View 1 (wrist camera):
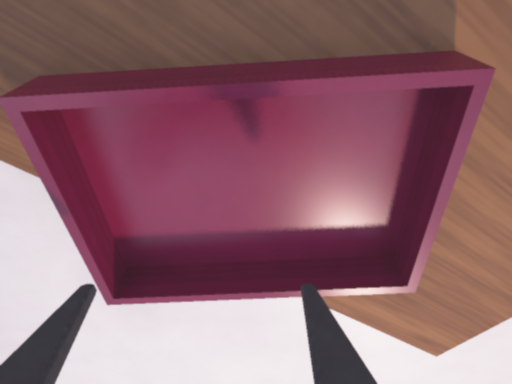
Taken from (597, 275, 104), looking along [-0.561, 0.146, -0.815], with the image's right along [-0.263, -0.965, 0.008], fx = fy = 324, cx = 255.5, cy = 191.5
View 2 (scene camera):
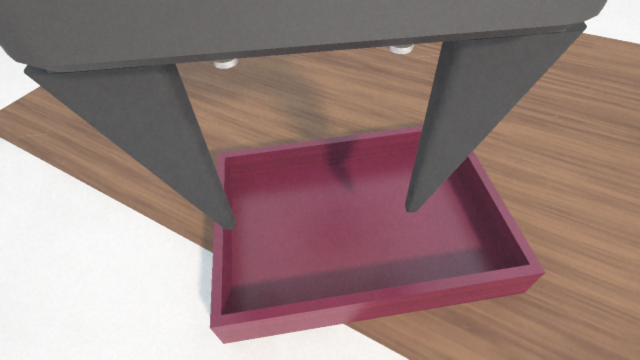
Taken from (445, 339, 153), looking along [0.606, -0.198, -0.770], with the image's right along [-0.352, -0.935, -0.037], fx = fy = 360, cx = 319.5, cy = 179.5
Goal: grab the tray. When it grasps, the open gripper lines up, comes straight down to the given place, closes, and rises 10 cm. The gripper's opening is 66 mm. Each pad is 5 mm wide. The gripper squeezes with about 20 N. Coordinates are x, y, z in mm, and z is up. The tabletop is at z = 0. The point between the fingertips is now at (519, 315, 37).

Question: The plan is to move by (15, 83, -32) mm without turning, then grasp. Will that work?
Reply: No.

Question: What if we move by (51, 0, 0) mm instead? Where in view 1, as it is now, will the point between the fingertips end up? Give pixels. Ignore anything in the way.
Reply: (120, 152)

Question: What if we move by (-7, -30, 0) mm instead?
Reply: (295, 284)
